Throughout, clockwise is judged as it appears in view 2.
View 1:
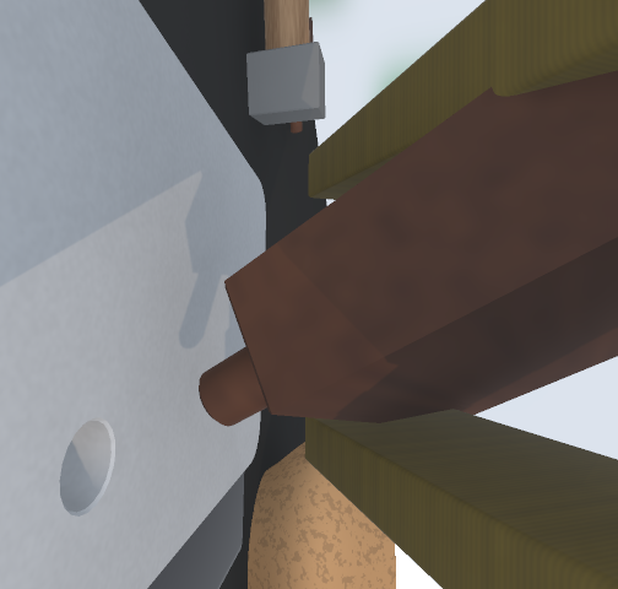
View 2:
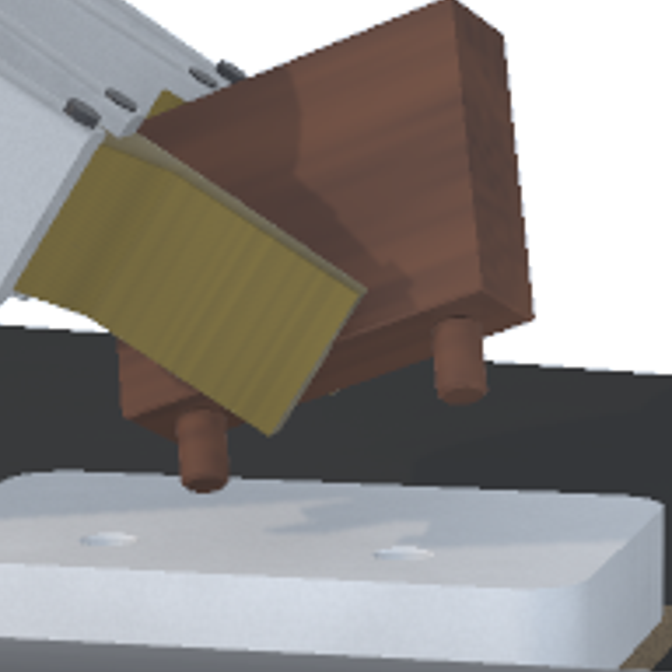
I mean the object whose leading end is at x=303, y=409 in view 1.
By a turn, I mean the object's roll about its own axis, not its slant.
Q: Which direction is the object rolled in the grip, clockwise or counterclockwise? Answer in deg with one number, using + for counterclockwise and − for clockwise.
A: 15
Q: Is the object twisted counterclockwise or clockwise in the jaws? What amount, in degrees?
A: counterclockwise, 15°
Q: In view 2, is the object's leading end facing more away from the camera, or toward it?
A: toward
